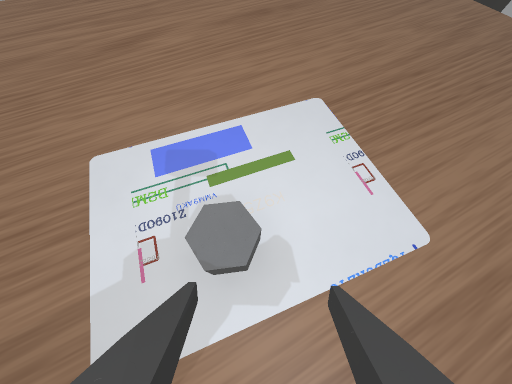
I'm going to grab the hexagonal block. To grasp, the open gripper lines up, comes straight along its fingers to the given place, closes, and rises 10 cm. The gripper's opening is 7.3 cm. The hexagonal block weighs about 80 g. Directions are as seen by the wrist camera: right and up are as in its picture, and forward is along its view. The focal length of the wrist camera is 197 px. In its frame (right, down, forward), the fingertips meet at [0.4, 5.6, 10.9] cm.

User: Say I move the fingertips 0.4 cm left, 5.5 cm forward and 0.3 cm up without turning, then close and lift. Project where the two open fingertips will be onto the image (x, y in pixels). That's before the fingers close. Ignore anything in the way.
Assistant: [212, 254] and [299, 257]

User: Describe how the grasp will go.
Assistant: A finger hits the hexagonal block on the way in.
